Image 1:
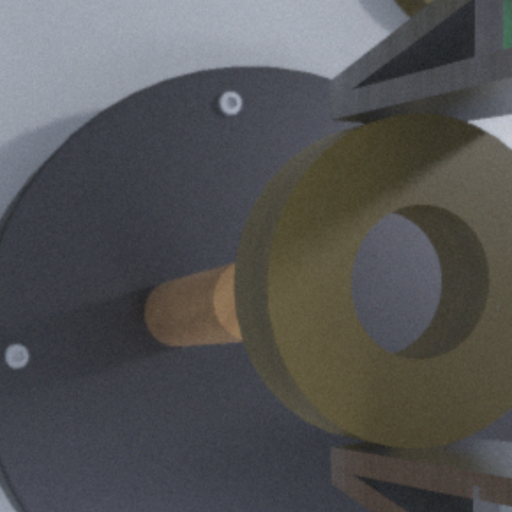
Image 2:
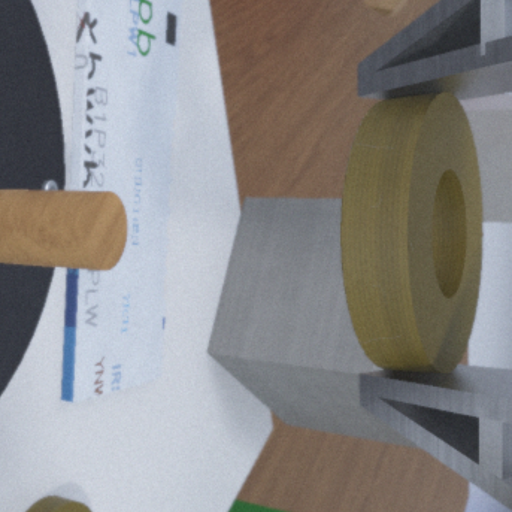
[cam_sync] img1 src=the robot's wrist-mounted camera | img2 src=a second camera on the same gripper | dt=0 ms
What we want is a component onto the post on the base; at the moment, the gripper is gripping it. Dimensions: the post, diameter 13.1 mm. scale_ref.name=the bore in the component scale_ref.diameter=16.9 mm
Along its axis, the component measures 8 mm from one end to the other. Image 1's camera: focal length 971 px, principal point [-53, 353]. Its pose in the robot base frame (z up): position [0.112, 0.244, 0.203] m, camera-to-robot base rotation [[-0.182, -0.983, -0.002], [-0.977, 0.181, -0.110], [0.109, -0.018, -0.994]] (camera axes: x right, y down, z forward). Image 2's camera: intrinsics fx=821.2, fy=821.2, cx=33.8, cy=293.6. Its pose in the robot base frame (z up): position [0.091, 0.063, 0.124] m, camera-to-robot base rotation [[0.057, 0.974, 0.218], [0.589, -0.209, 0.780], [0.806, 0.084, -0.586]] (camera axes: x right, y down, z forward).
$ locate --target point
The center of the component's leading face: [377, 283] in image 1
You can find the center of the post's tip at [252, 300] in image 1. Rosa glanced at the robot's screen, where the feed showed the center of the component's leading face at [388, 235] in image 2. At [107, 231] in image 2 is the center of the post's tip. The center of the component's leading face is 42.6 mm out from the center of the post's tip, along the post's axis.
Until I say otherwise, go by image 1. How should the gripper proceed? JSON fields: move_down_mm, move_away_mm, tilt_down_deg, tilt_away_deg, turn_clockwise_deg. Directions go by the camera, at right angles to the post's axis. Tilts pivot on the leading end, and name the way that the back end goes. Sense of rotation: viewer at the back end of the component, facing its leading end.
{"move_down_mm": -0.6, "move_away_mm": 3.7, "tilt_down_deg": -5, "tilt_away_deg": -4, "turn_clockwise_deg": 0}
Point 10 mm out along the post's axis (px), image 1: [280, 295]
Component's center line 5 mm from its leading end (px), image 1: [405, 282]
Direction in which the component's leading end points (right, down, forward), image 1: [-0.19, -0.05, 0.98]
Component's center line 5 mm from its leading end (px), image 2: [427, 234]
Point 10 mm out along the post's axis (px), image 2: [162, 233]
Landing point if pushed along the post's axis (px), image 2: [119, 224]
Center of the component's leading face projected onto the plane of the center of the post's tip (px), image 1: [231, 307]
